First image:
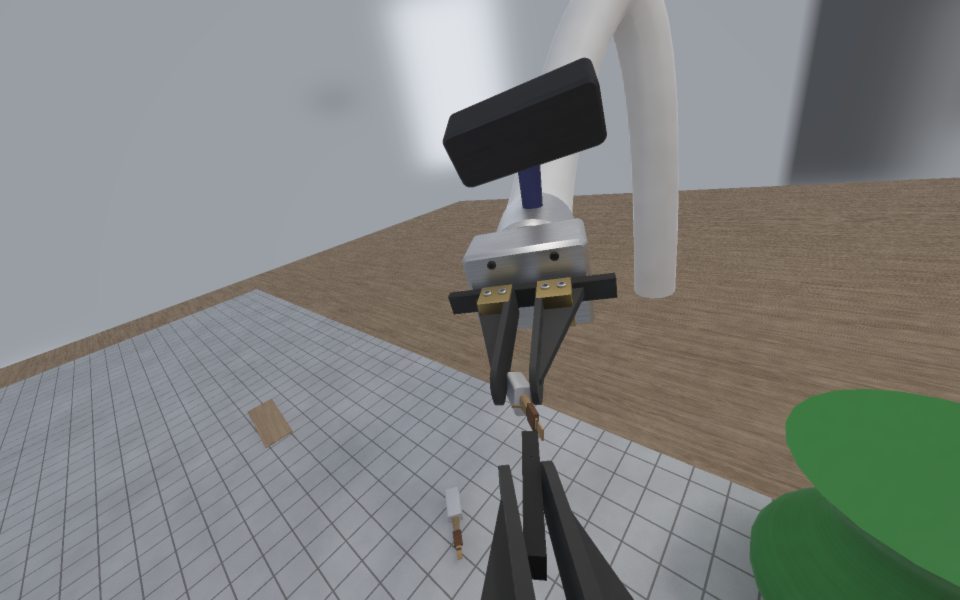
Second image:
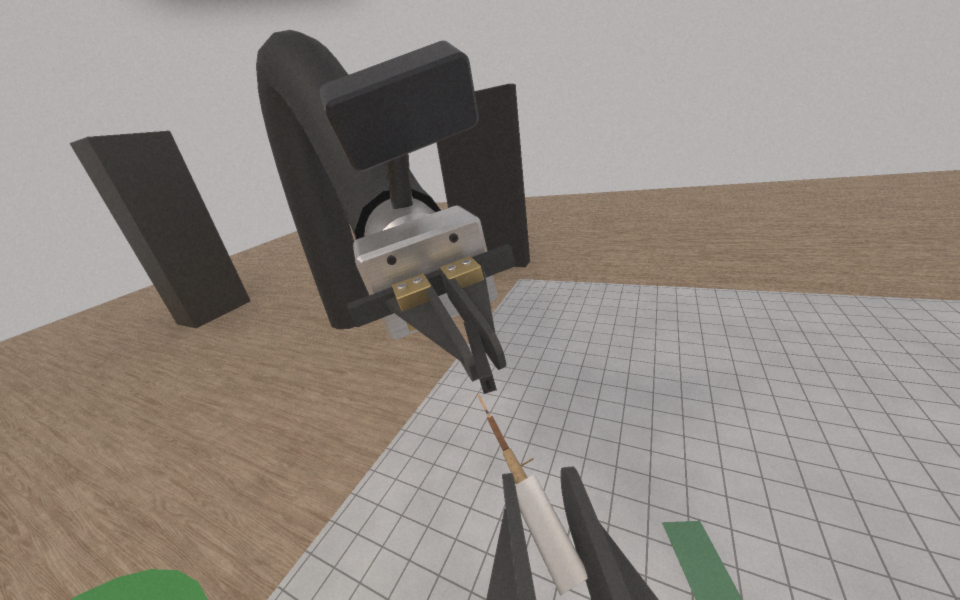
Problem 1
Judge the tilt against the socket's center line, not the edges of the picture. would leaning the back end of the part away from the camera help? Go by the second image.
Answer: no

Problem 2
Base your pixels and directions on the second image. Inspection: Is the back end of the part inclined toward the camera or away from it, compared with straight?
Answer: The back end is inclined 18.5° away from the camera.

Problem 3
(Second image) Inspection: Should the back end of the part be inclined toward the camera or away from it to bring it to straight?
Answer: The back end should be inclined 18.5° toward the camera.

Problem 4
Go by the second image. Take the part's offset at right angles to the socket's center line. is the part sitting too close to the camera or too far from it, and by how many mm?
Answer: too far from the camera, 0.9 mm

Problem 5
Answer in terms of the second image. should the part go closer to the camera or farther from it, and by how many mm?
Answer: closer to the camera, 0.9 mm

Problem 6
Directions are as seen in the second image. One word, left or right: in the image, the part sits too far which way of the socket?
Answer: left

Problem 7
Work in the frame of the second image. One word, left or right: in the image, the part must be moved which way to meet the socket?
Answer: right

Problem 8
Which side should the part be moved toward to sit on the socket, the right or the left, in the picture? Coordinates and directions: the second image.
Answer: right

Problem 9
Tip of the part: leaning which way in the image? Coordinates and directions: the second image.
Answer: Left

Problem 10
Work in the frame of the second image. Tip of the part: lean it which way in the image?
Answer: Right

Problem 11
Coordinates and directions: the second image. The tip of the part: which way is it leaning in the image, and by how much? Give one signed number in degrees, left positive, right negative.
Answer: 10.8°
